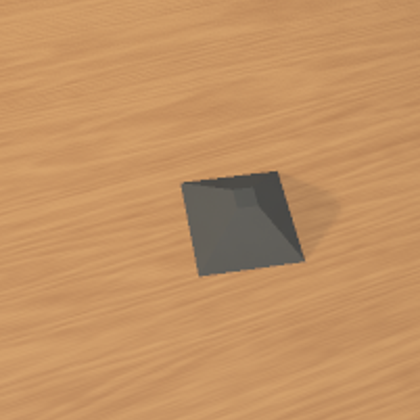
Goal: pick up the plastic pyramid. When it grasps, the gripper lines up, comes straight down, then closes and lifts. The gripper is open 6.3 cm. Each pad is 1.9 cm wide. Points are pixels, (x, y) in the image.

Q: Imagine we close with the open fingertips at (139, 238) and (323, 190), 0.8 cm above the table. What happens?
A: It slips out of the fingers as they lift.
